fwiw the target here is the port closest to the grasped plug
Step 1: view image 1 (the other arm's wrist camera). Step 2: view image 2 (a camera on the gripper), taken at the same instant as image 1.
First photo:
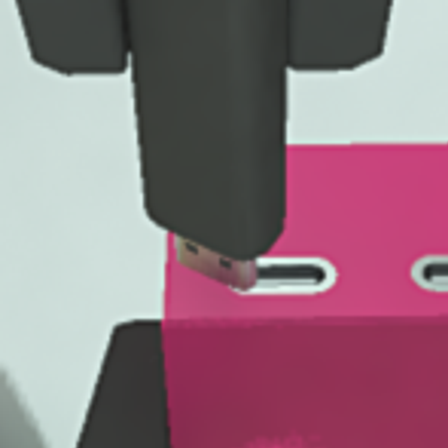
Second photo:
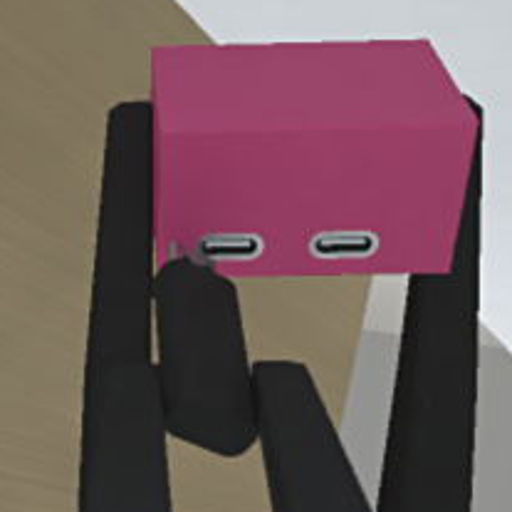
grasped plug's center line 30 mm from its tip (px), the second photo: (207, 392)
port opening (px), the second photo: (229, 246)
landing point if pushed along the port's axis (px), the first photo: (217, 280)
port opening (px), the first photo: (280, 275)
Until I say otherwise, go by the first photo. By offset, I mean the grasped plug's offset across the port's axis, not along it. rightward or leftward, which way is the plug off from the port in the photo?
leftward
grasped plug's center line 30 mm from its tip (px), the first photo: (206, 16)
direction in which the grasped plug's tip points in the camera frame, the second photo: [0.01, -0.68, 0.74]
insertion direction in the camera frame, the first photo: [0.03, 0.71, 0.70]
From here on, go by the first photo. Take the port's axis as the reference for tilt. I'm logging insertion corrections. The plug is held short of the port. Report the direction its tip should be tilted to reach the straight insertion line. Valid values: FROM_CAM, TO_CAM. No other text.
TO_CAM
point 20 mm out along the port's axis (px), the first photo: (280, 103)
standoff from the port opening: 1.3 mm
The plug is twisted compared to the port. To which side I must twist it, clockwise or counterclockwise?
Counterclockwise
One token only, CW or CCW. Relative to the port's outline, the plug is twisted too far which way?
CW
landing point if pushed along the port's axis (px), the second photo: (190, 250)
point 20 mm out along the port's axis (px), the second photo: (243, 322)
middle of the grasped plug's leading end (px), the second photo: (191, 255)
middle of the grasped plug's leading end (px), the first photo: (216, 270)
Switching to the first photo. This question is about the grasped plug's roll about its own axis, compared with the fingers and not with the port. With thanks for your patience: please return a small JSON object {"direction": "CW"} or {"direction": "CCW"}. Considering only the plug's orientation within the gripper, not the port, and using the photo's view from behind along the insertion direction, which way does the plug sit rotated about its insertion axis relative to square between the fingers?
{"direction": "CW"}
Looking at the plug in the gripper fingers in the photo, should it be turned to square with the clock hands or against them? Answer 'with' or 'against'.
against
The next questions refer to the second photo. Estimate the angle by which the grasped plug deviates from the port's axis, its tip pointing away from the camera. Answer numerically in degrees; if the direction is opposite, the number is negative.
-6
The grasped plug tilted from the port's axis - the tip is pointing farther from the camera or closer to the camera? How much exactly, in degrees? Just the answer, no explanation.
closer, 6°
